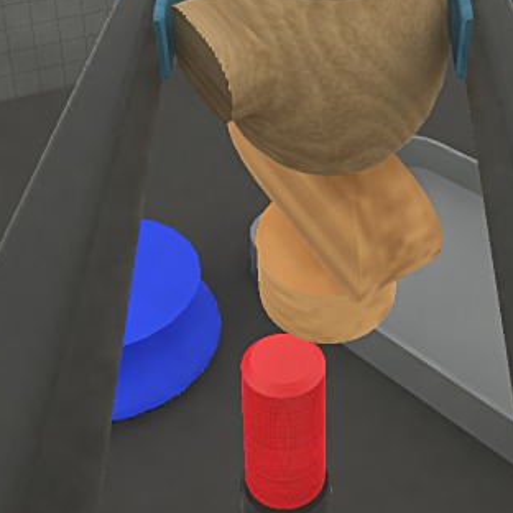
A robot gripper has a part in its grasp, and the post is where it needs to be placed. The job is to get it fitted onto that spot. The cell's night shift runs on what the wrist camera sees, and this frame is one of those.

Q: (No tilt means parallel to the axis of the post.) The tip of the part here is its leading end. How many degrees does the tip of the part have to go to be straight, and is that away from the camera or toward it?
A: 13°, toward the camera
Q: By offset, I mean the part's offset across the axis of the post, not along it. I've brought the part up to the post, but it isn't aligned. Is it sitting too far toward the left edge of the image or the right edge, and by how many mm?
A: The right edge, 9 mm
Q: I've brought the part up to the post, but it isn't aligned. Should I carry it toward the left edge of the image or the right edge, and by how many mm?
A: The left edge, 9 mm
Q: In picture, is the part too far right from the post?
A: Yes
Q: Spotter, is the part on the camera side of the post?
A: Yes
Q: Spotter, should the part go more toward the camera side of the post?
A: No
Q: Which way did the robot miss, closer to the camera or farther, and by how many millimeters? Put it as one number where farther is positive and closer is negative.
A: -12 mm
